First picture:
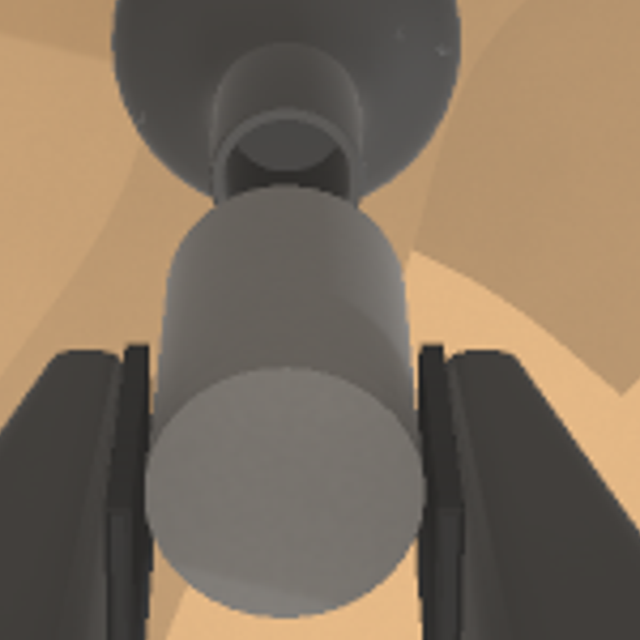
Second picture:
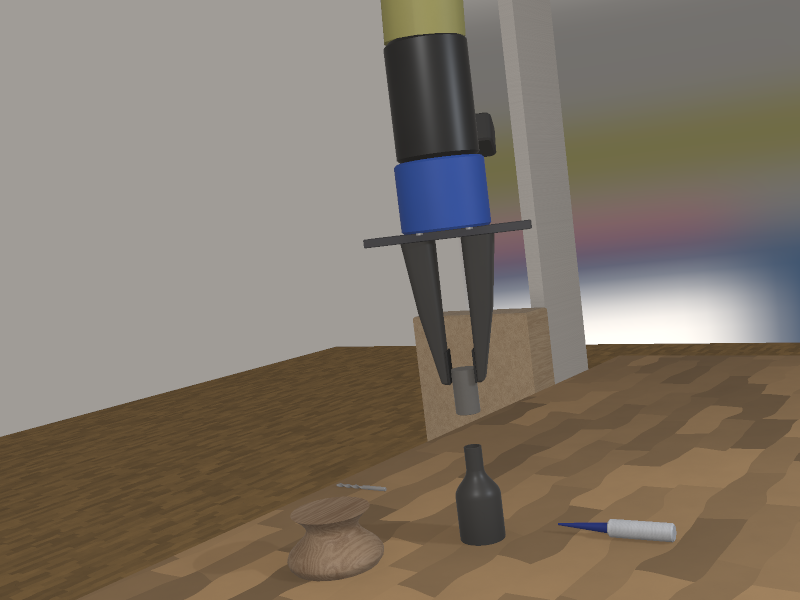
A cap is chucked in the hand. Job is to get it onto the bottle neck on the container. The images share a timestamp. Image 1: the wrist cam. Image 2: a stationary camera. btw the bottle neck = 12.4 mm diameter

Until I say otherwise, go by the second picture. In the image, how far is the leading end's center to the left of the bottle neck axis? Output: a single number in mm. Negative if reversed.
0.1
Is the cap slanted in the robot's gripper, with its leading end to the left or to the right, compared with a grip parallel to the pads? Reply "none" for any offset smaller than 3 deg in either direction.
none
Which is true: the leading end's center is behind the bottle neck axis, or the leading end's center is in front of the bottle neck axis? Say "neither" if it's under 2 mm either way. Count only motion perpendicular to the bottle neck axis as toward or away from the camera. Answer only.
neither
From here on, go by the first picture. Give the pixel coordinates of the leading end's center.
(285, 296)
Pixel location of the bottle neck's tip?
(286, 179)
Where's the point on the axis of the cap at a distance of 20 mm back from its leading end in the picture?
(284, 416)
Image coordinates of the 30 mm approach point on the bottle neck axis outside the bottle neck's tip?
(287, 331)
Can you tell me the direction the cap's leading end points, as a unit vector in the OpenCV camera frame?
[0.00, -0.38, 0.93]
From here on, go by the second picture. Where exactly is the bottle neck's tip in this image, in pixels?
(472, 446)
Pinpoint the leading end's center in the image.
(468, 412)
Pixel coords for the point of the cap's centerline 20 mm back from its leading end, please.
(465, 384)
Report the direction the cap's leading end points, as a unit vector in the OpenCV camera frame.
[0.12, 0.99, 0.09]
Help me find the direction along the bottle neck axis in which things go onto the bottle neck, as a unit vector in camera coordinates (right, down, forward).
[0.12, 0.99, 0.09]
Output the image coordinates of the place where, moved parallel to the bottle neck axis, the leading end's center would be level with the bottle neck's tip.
(472, 446)
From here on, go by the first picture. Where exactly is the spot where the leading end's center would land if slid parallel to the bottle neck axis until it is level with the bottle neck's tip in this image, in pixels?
(285, 178)
